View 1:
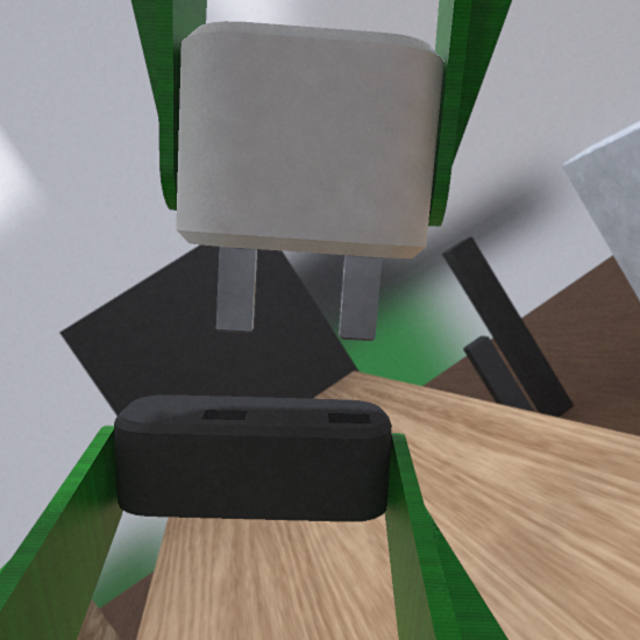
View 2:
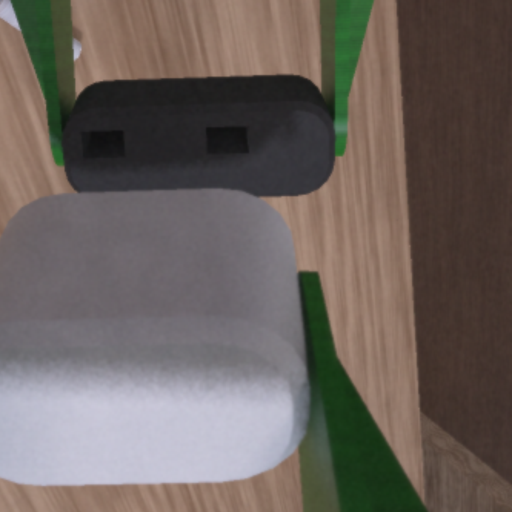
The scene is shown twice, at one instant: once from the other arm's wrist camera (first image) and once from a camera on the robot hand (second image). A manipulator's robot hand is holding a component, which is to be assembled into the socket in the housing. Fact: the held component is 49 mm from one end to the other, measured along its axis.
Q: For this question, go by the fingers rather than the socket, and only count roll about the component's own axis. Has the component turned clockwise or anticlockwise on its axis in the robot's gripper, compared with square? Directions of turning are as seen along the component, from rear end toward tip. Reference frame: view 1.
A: anticlockwise
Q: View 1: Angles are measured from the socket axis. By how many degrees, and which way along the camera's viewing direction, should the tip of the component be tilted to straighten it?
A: 3° away from the camera
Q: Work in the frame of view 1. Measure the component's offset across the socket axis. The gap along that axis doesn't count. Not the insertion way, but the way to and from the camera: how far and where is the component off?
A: 6.1 mm too far from the camera
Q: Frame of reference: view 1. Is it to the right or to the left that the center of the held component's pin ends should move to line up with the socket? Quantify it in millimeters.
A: 1.3 mm left
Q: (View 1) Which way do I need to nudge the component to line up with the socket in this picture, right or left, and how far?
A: Left, 1.3 mm
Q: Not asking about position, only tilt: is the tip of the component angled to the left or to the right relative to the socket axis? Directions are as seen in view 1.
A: left
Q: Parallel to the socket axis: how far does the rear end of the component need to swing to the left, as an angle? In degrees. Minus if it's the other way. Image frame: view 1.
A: 2
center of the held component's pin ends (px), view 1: (295, 335)
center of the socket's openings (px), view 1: (287, 416)
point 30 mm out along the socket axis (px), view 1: (290, 244)
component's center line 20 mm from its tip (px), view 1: (302, 222)
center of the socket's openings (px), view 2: (165, 142)
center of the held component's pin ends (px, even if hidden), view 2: (158, 207)
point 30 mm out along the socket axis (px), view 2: (157, 221)
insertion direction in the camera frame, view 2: [-0.02, -0.42, 0.91]
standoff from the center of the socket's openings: 13.4 mm
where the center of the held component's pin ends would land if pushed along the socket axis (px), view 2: (161, 174)
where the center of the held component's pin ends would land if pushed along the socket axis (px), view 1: (294, 405)
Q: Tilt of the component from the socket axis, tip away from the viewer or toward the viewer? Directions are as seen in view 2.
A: toward
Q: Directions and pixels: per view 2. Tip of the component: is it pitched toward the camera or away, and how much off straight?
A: Toward, 3°
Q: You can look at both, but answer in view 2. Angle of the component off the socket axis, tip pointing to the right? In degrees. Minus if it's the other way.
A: 2
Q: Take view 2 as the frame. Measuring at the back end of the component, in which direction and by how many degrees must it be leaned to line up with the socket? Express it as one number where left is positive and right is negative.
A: -2°
